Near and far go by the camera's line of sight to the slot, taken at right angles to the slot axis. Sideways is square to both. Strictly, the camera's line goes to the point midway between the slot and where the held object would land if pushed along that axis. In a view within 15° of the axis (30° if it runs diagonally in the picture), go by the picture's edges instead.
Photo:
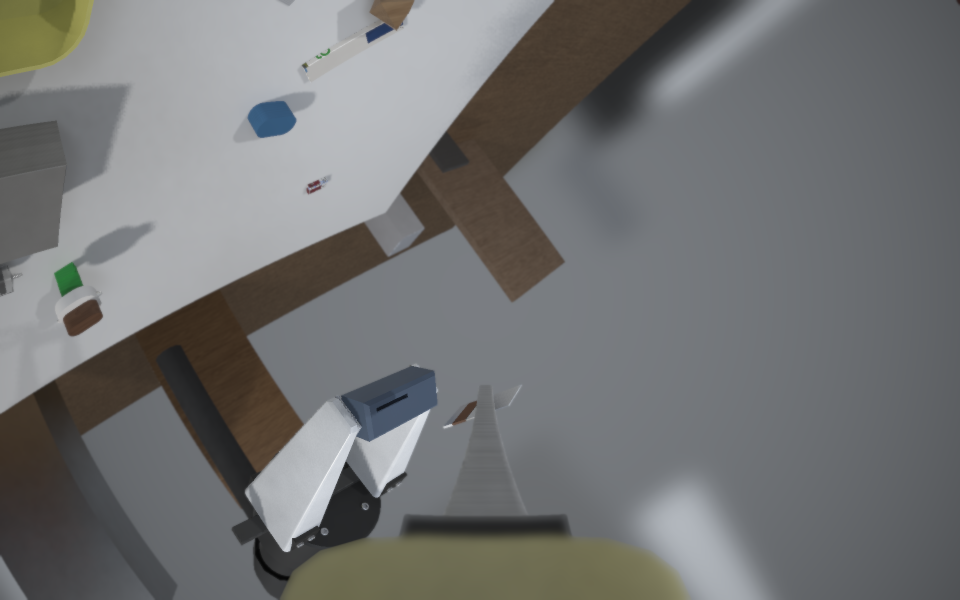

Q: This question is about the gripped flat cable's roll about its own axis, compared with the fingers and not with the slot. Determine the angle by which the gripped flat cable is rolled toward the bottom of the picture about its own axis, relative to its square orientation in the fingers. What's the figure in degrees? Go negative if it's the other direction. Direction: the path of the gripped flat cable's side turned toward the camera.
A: 1
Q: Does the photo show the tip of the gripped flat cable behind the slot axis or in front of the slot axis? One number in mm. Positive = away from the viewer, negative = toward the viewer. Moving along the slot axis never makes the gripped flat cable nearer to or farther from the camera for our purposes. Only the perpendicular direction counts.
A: 1.8
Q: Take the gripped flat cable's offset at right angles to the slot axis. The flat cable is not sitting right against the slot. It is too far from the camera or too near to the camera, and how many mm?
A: Too far from the camera, by 1.8 mm.
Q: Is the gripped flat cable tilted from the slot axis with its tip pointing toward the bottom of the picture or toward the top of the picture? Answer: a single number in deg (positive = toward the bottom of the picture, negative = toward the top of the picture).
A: 28
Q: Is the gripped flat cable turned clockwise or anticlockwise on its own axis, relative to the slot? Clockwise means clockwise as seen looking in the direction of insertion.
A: Anticlockwise
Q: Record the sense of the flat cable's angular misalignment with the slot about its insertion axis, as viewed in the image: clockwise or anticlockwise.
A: anticlockwise
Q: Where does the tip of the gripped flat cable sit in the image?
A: (452,416)
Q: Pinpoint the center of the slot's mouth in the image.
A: (393,402)
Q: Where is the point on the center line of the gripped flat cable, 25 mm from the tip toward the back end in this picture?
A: (509,397)
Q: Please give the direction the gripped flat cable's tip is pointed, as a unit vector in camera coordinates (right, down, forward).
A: [-0.83, 0.40, 0.38]
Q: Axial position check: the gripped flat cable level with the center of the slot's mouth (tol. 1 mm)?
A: No
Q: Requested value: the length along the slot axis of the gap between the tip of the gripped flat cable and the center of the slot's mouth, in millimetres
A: 30.1 mm
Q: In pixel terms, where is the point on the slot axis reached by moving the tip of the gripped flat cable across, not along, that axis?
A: (449,418)
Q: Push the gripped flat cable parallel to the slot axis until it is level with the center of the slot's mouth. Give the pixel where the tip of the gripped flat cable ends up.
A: (396,401)
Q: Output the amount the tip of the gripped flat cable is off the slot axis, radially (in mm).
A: 2.0 mm
